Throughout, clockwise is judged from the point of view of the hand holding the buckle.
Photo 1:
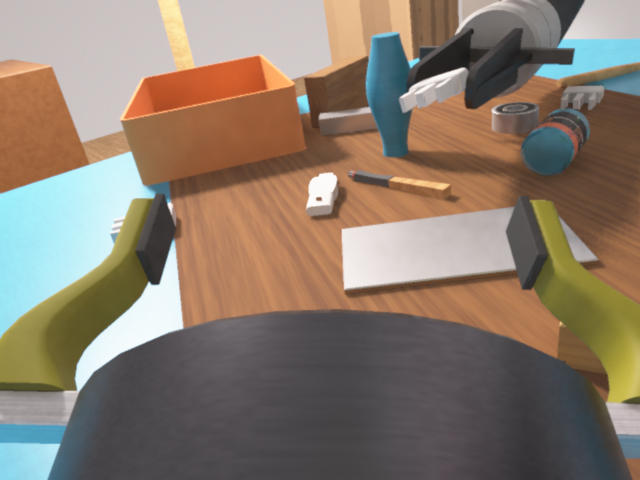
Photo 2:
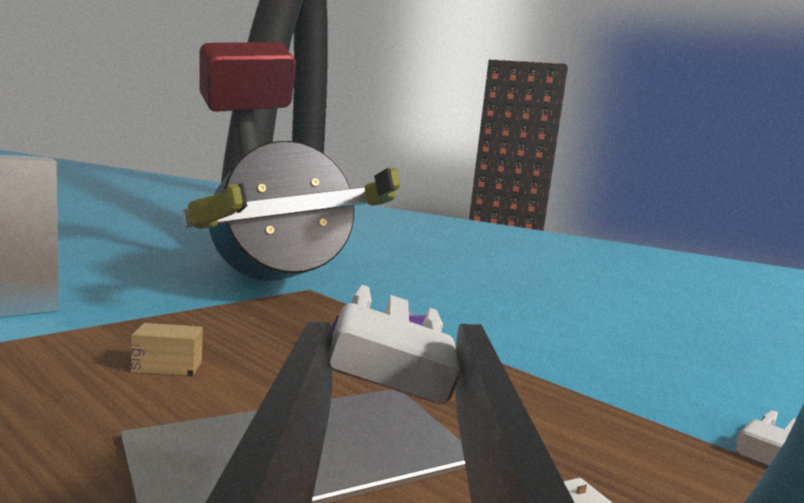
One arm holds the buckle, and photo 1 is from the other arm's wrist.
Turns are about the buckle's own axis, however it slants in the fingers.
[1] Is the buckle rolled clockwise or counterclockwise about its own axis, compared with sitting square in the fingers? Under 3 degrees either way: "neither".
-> Clockwise
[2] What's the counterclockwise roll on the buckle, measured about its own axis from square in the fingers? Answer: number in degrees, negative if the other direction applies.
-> -19
